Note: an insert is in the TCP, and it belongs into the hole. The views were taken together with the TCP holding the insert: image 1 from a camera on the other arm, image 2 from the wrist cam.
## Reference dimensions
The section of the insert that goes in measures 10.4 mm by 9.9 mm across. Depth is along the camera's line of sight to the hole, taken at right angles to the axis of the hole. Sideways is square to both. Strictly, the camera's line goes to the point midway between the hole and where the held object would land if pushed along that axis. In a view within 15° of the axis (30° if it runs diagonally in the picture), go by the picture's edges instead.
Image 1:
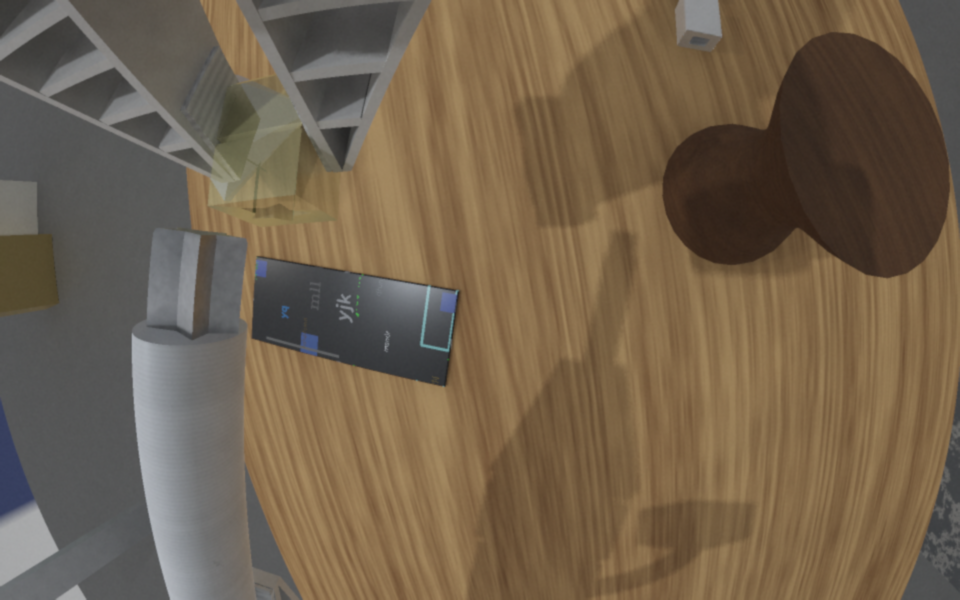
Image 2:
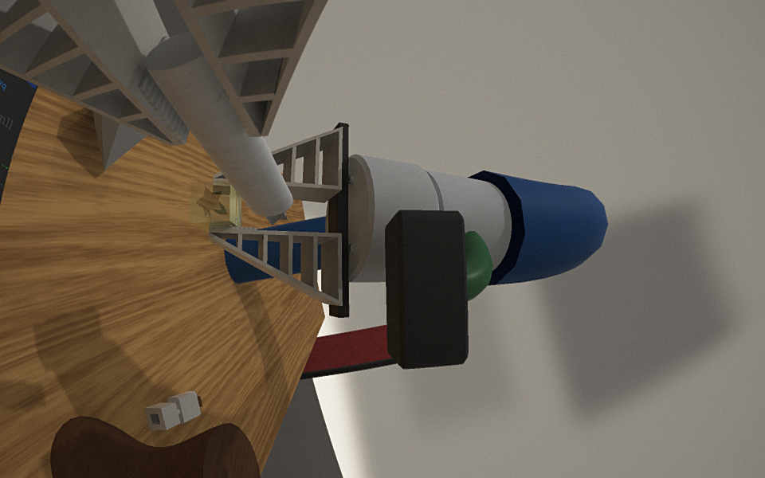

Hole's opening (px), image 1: (275, 213)
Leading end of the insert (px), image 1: (201, 232)
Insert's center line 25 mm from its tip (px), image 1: (194, 446)
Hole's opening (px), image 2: (209, 201)
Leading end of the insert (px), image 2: (277, 212)
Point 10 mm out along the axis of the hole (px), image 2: (202, 195)
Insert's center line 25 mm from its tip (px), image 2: (257, 181)
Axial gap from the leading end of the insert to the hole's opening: 9.9 mm
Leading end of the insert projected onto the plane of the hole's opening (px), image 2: (280, 217)
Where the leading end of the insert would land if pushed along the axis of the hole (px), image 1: (211, 144)

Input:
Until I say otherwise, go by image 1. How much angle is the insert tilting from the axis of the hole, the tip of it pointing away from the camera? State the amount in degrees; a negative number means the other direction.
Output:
-13.9

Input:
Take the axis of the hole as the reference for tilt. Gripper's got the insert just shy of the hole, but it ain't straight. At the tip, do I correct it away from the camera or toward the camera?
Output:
Away

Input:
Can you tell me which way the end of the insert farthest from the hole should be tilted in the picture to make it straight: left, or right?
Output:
Right

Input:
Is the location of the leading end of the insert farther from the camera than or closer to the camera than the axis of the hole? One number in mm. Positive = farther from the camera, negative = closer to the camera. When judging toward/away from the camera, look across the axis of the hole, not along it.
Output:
-30.2

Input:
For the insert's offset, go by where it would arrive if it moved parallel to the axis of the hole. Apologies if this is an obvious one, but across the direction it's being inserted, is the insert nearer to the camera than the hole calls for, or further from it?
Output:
nearer

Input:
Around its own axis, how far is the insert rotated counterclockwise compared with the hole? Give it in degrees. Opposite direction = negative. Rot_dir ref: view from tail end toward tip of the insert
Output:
-4.3
